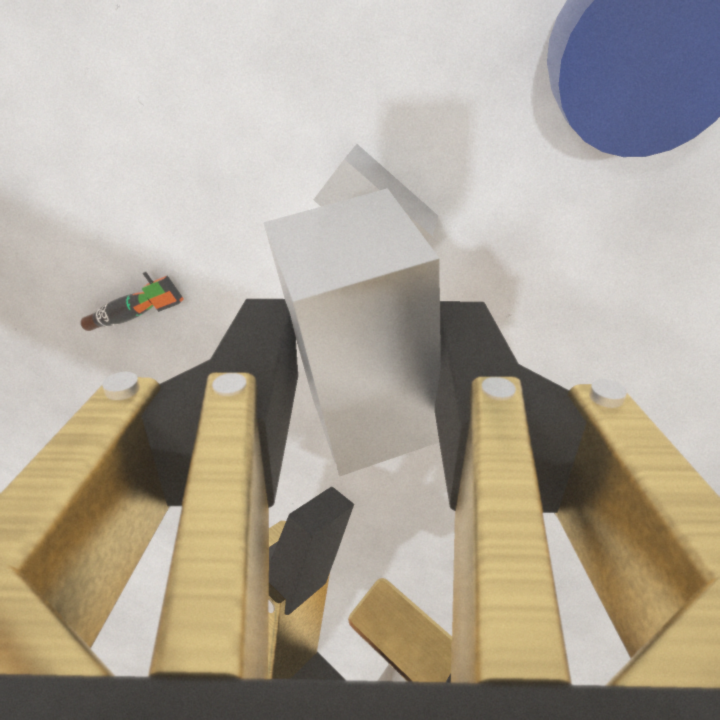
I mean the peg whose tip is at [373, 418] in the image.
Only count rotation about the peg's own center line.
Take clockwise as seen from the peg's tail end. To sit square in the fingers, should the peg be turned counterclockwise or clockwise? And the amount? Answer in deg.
Clockwise, 18.9°
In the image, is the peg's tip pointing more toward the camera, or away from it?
Away
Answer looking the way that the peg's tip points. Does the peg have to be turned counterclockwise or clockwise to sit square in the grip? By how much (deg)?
Clockwise, 18.9°
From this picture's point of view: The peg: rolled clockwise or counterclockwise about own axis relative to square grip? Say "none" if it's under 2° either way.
Counterclockwise
